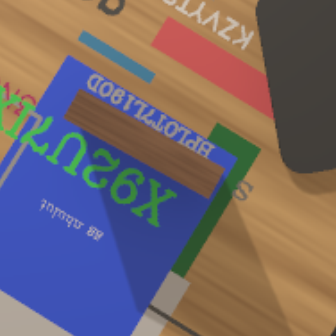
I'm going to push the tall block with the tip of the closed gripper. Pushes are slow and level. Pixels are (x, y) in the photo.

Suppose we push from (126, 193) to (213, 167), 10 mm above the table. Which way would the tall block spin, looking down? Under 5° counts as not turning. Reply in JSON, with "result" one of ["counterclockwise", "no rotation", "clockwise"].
{"result": "counterclockwise"}
